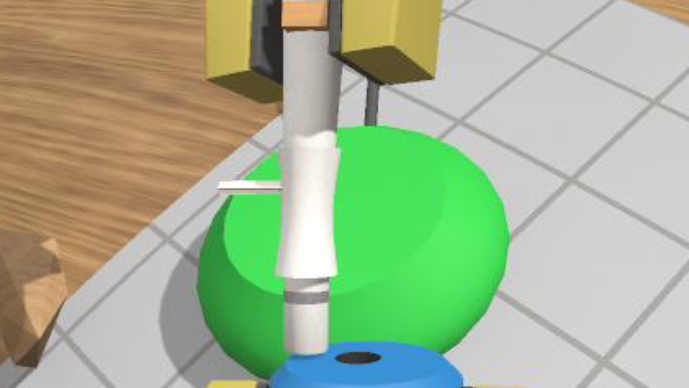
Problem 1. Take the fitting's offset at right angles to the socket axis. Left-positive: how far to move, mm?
-7.9 mm
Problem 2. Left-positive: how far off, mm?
7.9 mm
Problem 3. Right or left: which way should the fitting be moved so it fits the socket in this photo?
right
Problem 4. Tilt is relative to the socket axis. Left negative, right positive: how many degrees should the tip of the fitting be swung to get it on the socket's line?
2°
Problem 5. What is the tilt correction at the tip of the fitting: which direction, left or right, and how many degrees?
Right, 2°
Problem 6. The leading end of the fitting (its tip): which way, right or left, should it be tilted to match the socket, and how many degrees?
Right, 2°
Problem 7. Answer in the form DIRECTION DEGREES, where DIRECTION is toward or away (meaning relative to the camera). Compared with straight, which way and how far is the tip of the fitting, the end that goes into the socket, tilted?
toward 3
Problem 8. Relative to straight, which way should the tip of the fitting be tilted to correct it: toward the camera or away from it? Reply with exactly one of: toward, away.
away
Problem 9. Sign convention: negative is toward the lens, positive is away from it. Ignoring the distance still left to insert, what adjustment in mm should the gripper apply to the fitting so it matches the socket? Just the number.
-2.2
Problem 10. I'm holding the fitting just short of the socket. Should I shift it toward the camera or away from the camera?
I should shift it toward the camera.
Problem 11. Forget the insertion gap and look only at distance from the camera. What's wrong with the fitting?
Too far from the camera.
